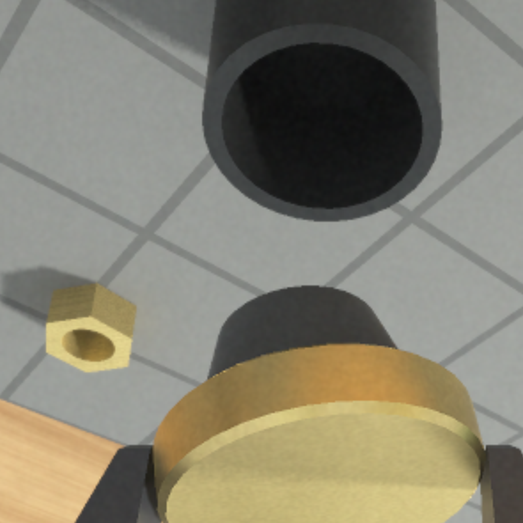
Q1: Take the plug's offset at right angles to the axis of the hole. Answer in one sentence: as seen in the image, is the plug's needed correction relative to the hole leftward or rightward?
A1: Its needed correction is rightward.
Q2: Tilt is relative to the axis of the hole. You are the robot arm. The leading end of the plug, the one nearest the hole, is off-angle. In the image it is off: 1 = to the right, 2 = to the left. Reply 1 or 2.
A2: 2
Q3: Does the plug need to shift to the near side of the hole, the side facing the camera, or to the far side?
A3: near
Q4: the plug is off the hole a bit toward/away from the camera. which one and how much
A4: away, 4 mm
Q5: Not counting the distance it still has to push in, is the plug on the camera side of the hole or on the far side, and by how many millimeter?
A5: On the far side, 4 mm.
